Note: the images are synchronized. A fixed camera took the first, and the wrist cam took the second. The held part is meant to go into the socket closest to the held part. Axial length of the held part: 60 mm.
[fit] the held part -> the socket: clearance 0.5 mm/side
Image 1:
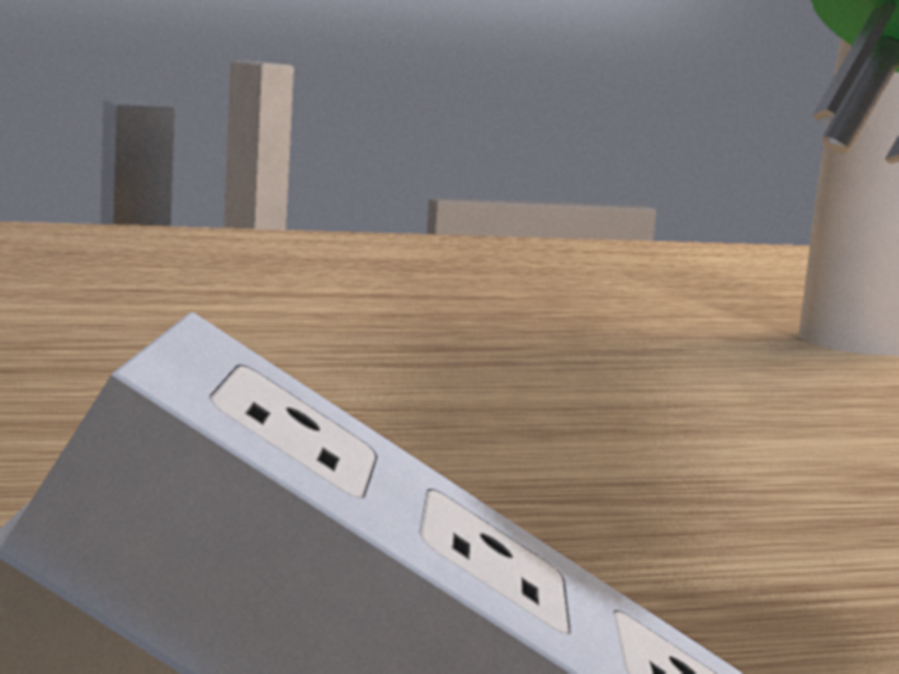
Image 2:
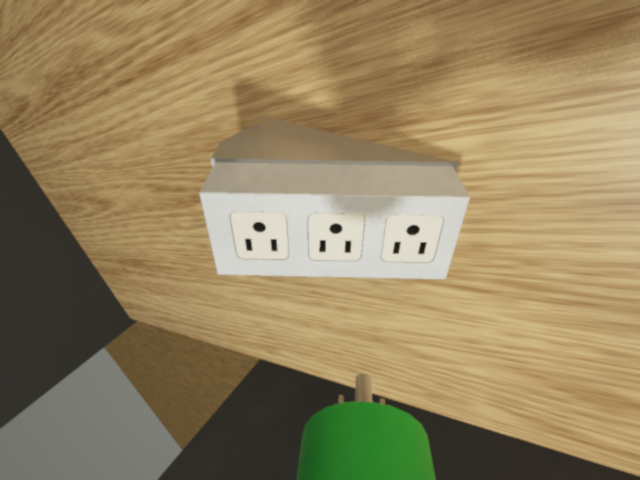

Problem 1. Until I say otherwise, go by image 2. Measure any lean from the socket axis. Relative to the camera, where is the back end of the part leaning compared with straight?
Toward the camera
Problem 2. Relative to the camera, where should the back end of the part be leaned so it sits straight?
Away from the camera
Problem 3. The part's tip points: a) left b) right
b
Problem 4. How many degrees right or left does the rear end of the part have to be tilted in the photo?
3° right.
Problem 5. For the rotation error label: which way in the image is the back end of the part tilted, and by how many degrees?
Left, 3°
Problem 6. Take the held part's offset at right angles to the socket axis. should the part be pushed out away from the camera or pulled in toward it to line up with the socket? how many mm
pushed out away from the camera, 3.2 mm
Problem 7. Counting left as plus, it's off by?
-7.8 mm
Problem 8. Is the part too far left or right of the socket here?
right
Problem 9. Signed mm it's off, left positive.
-7.8 mm
